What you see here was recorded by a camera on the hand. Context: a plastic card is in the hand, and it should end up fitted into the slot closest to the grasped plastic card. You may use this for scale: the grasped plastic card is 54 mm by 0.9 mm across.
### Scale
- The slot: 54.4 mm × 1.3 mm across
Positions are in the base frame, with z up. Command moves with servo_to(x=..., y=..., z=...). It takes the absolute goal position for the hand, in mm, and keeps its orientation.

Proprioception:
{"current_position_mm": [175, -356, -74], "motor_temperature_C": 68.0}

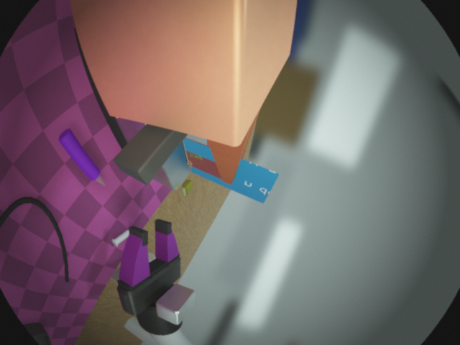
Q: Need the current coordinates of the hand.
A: [175, -356, -74]
